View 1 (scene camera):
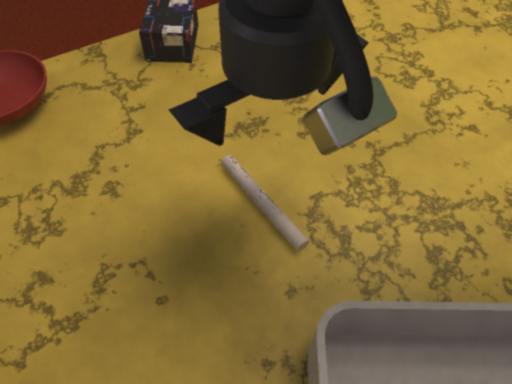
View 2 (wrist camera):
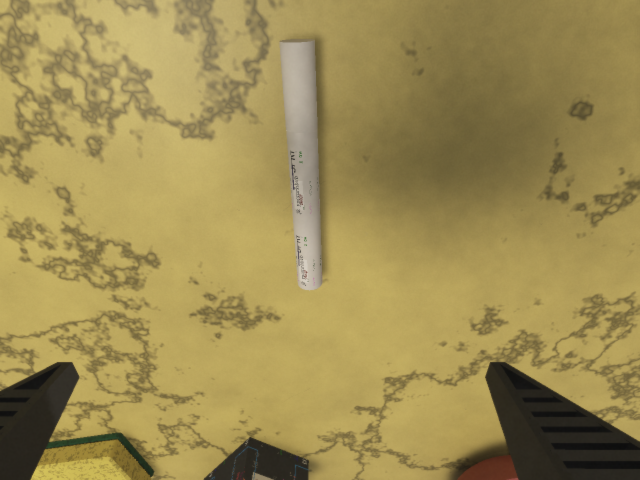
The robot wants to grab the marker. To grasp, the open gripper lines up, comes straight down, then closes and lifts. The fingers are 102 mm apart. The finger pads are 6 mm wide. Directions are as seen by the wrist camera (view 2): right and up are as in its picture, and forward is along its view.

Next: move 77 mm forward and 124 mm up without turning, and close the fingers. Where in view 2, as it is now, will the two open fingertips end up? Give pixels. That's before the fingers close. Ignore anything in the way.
(185, 33) and (414, 32)

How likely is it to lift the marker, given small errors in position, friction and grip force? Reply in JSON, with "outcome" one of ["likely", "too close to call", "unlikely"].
{"outcome": "unlikely"}

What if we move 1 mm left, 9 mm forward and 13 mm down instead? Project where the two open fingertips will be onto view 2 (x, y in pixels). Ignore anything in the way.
(91, 405) and (468, 405)

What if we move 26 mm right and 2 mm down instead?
(180, 377) and (592, 377)

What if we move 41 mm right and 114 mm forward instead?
(283, 299) and (472, 299)
